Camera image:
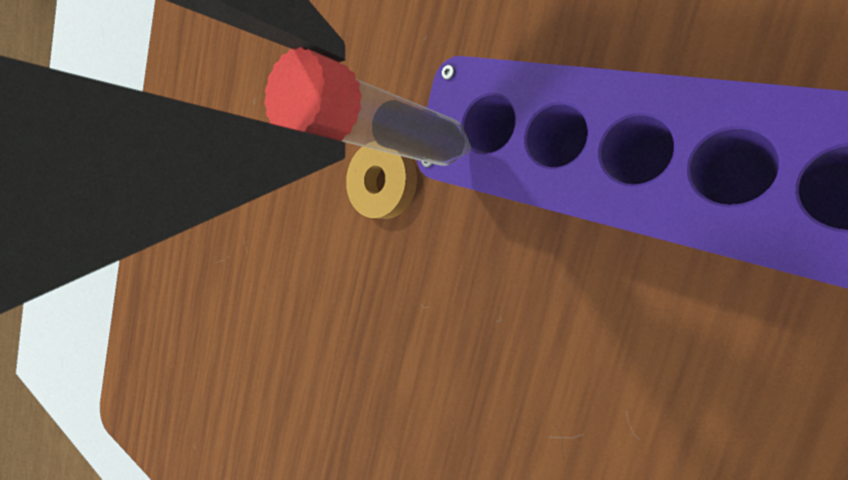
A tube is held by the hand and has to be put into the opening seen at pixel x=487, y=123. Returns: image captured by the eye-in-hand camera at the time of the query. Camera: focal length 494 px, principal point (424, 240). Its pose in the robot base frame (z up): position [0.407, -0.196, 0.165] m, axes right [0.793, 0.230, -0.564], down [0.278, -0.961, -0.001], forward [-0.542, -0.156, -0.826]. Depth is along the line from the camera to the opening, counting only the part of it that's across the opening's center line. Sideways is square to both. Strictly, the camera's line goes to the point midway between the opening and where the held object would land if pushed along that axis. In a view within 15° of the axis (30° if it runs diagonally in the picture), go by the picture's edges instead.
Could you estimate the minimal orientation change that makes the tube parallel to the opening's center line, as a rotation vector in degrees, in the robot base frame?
[0, 0, 0]

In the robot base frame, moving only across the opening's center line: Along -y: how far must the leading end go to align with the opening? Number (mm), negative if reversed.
-9

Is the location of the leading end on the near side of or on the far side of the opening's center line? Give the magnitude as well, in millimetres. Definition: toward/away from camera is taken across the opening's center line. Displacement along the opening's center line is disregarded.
3 mm to the far side

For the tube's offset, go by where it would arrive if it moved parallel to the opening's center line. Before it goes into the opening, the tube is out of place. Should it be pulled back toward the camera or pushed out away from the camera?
Pulled back

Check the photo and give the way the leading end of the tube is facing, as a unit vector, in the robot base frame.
[0.00, -0.01, -1.00]

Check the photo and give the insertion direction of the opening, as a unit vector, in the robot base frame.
[0.00, 0.00, -1.00]
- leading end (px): (465, 148)
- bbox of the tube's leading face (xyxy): [461, 142, 470, 154]
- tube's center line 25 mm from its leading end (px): (419, 133)
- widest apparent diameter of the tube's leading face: 11 px
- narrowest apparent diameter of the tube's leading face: 9 px
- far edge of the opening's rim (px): (464, 115)
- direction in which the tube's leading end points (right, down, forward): [0.56, 0.01, 0.83]
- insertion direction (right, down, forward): [0.56, 0.00, 0.83]
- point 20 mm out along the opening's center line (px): (453, 109)
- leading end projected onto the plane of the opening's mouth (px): (470, 149)
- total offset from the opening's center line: 9 mm
